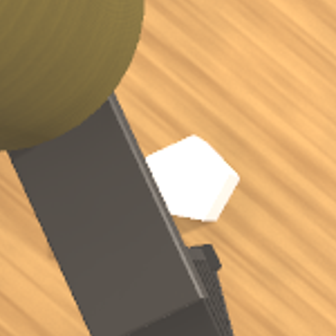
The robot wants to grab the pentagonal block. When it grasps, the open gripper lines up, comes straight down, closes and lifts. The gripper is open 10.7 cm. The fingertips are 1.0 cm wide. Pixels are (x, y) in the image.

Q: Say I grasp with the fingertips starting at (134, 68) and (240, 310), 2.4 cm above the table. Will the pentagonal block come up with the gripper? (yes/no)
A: yes
